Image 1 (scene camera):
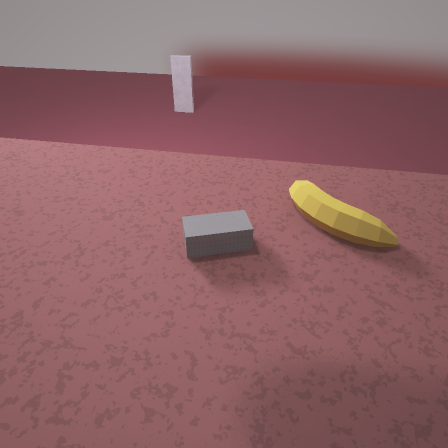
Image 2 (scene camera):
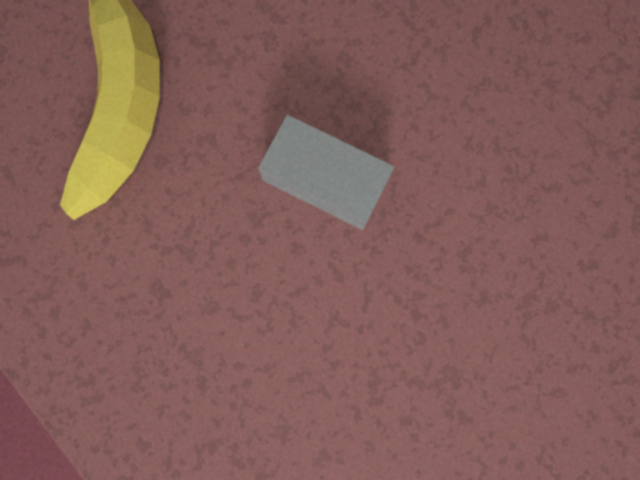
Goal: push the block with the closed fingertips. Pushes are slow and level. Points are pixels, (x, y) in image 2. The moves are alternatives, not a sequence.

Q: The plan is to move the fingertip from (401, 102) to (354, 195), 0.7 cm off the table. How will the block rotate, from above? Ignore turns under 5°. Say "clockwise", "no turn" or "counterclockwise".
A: clockwise

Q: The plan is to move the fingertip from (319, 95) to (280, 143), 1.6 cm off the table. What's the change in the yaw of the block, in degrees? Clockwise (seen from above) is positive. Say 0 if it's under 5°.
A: -31

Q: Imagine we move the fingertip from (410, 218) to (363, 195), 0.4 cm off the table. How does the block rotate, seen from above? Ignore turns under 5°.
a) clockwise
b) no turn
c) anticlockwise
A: b

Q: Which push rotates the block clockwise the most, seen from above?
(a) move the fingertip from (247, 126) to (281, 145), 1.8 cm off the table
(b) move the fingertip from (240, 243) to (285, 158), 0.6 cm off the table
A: (b)

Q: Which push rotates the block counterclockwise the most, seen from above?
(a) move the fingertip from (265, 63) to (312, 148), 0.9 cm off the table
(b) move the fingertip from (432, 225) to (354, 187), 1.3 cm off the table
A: (a)

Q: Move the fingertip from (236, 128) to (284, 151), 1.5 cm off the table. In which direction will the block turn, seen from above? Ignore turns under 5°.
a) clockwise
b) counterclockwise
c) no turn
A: c

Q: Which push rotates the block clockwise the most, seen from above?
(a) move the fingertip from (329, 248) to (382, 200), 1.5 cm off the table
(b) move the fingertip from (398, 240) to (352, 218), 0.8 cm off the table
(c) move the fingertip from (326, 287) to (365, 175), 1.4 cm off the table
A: (b)
